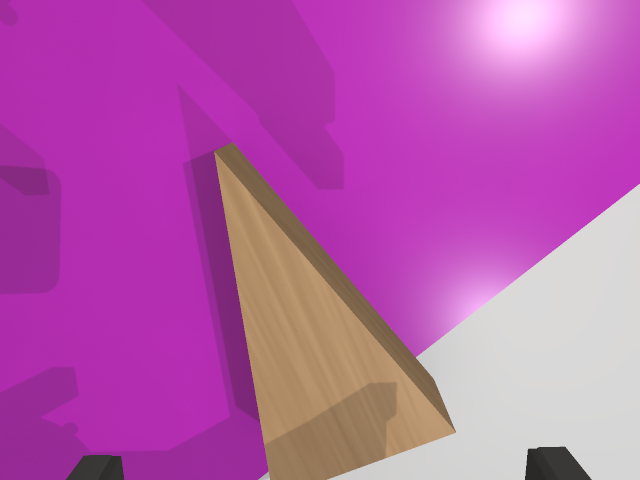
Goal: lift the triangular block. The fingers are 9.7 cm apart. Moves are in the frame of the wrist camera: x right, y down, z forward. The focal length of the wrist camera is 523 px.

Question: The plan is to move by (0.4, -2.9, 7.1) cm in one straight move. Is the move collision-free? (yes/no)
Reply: yes

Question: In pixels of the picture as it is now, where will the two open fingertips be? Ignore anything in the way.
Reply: (205, 315) and (462, 310)

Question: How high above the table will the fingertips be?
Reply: 3.2 cm
